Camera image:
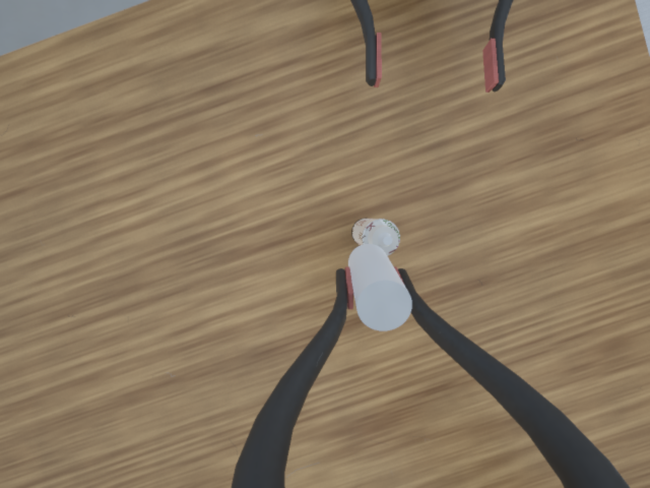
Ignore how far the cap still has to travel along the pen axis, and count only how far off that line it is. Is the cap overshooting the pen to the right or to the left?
left
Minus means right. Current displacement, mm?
9 mm
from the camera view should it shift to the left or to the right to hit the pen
to the right
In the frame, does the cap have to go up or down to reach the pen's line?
It has to go up in the frame.
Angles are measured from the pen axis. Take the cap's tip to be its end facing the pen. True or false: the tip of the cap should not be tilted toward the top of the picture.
True
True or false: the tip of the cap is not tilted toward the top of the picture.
False
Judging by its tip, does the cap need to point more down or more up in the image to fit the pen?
down
